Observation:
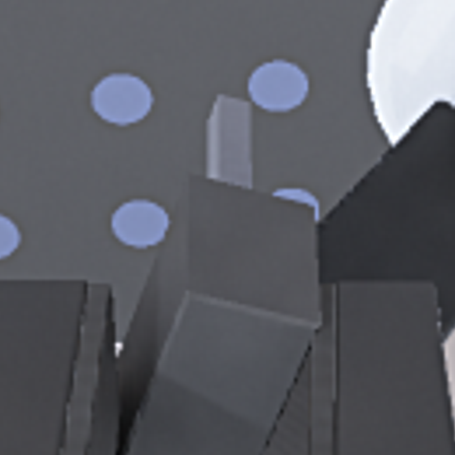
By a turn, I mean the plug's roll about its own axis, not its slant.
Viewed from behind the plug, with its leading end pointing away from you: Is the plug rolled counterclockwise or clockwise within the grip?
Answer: clockwise

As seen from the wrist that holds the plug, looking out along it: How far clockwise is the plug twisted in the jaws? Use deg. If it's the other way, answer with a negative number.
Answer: 19

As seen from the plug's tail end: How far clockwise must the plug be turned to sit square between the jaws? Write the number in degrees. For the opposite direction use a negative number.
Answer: -19
